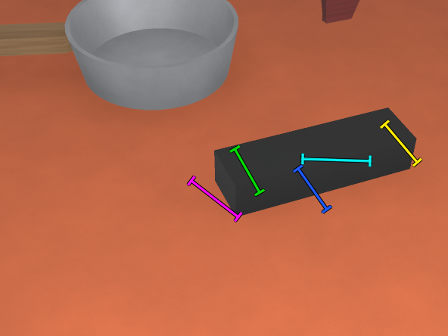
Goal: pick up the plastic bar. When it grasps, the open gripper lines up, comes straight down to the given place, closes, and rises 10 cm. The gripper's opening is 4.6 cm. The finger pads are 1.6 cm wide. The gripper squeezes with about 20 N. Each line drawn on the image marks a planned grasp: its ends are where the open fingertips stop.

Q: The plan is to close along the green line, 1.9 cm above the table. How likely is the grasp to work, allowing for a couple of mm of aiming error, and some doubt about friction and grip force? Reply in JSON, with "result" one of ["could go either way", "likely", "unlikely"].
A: {"result": "likely"}
